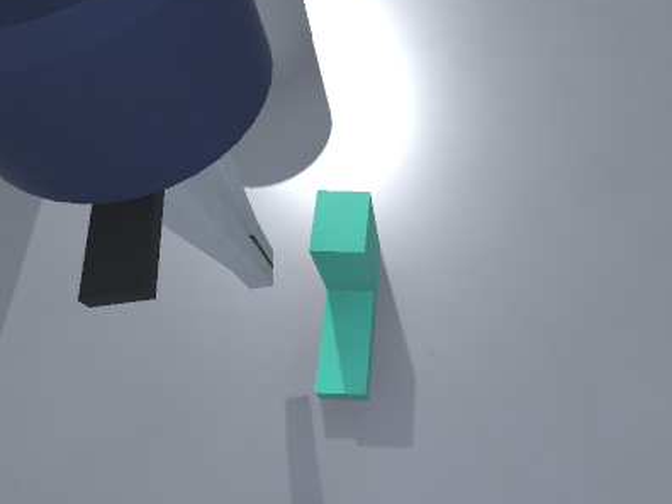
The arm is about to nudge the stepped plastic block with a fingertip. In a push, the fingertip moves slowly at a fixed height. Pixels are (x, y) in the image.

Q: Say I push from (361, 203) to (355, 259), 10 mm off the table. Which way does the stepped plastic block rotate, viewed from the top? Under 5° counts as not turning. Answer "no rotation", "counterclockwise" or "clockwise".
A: no rotation
